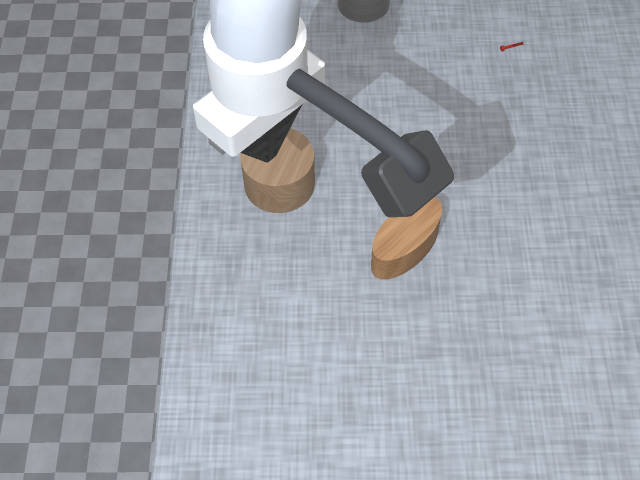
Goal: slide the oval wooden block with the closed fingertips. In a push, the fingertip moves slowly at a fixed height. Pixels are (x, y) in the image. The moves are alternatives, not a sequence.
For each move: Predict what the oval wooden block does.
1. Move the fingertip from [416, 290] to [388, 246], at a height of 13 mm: It slides, and turns clockwise by about 20° (seen from above).
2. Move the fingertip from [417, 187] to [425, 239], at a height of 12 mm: It slides, and turns clockwise by about 30° (seen from above).
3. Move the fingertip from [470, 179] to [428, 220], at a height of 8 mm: It slides along with almost no turn.
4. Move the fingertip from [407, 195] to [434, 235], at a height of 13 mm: It slides, and turns clockwise by about 40° (seen from above).
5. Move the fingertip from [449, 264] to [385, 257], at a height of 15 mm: It slides, and turns clockwise by about 30° (seen from above).
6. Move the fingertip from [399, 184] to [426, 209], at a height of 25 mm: It slides, and turns clockwise by about 20° (seen from above).
